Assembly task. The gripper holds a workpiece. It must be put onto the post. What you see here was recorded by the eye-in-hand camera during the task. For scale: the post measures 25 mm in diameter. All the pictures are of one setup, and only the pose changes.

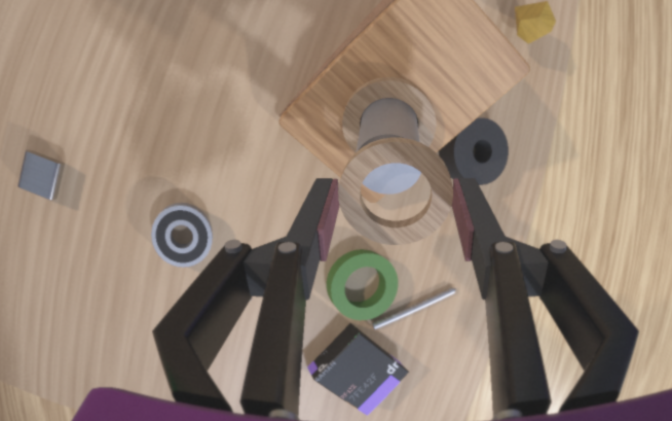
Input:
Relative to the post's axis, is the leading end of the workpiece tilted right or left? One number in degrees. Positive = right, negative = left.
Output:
0
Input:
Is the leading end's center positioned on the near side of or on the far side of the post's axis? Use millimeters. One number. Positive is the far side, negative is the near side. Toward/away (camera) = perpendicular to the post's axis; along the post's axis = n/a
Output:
9.2
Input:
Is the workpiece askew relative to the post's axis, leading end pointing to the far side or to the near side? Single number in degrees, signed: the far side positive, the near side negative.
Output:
6
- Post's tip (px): (388, 165)
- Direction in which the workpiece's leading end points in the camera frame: [0.00, -0.33, 0.94]
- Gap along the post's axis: 2.4 mm

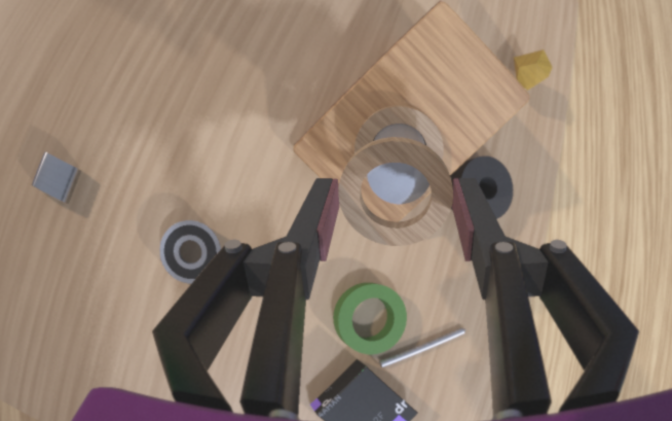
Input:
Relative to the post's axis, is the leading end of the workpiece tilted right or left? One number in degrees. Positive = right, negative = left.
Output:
3
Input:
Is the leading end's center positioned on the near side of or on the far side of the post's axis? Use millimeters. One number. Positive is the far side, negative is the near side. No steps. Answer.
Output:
4.6
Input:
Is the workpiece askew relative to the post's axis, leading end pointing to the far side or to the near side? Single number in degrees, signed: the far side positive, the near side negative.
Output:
-5
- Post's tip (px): (399, 173)
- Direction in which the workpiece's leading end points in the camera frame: [0.05, -0.29, 0.96]
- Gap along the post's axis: 6.5 mm

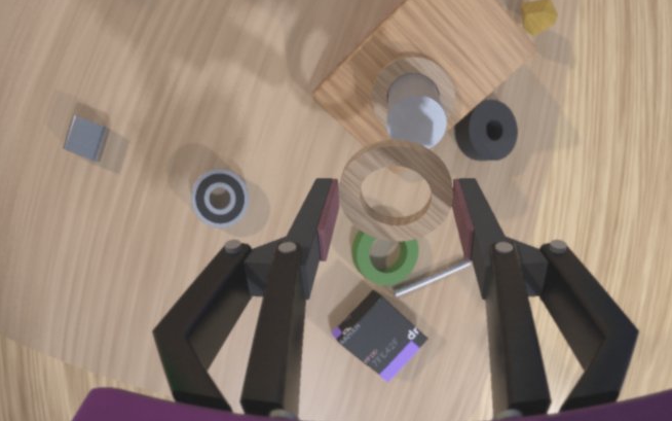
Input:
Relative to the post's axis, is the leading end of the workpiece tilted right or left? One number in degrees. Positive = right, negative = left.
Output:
3
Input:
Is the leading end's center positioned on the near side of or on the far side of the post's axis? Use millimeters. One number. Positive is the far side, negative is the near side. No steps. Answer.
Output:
14.4
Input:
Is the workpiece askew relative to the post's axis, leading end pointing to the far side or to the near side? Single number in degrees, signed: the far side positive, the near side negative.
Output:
-4
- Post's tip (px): (416, 123)
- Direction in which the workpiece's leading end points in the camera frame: [0.05, -0.45, 0.89]
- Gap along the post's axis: 28.6 mm

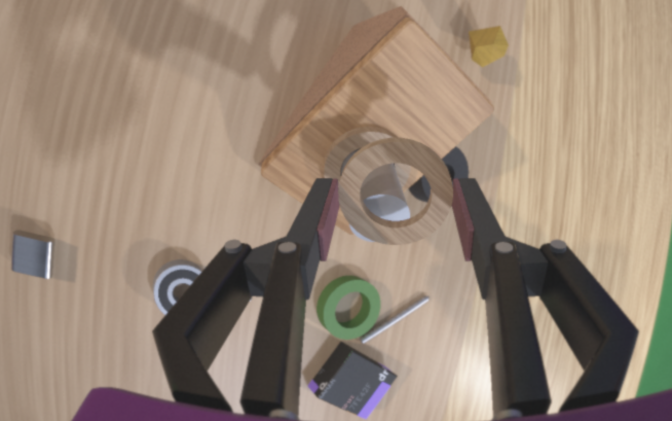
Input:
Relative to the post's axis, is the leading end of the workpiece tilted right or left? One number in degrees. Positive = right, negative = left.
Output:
8
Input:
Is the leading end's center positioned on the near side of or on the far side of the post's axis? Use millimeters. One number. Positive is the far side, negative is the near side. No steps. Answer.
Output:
-16.8
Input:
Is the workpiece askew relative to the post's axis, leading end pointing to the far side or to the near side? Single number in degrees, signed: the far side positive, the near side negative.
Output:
12
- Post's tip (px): (379, 219)
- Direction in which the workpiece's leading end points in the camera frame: [0.00, -0.33, 0.94]
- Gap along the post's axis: 6.0 mm

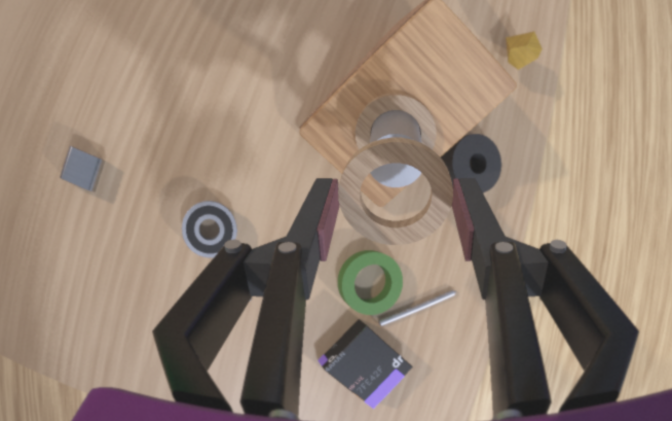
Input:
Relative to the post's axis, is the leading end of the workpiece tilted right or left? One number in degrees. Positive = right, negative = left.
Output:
0
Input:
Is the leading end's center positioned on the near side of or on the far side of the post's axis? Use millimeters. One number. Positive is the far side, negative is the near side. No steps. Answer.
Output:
0.0
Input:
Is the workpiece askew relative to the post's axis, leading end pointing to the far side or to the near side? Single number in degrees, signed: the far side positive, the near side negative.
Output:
0
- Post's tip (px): (395, 161)
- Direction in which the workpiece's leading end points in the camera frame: [0.00, -0.33, 0.94]
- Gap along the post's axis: 28.6 mm

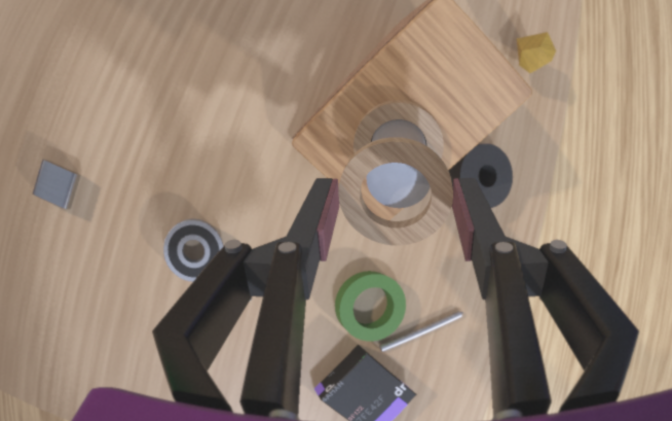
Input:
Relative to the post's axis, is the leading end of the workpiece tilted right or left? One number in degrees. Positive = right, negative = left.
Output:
3
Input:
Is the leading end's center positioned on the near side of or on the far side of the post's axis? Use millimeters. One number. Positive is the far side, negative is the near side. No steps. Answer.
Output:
1.8
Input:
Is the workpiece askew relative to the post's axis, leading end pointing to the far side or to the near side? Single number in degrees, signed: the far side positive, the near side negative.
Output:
1
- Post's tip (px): (399, 179)
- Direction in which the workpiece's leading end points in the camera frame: [0.05, -0.31, 0.95]
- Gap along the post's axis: 5.8 mm

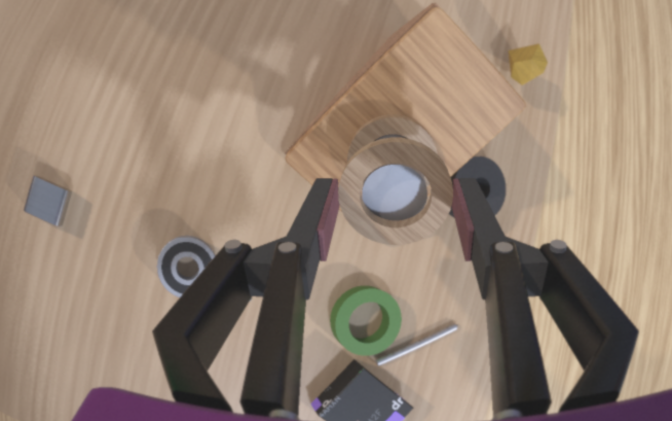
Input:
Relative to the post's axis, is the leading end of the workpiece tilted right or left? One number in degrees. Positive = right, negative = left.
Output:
2
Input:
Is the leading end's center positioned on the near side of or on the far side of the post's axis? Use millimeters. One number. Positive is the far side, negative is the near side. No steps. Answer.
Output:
-3.4
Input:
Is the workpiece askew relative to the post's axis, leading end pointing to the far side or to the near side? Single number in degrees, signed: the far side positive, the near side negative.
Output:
-1
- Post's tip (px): (394, 195)
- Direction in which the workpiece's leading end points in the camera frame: [0.00, -0.33, 0.94]
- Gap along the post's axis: 2.9 mm

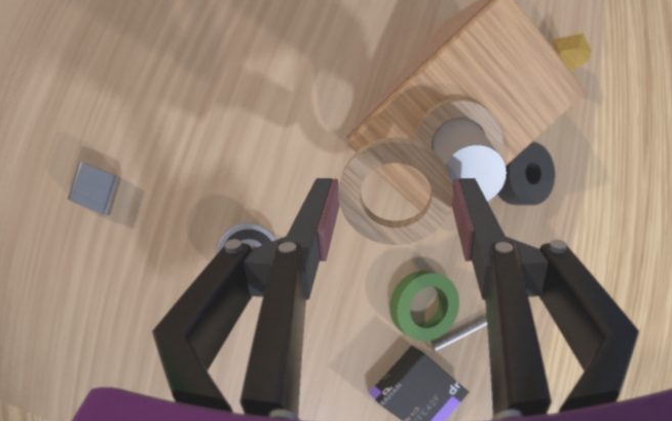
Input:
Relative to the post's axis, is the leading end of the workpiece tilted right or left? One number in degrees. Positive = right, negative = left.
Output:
2
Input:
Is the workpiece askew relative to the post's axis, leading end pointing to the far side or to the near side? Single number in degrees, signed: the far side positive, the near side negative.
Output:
0
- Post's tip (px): (474, 176)
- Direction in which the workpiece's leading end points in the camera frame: [0.00, -0.33, 0.94]
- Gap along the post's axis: 4.9 mm
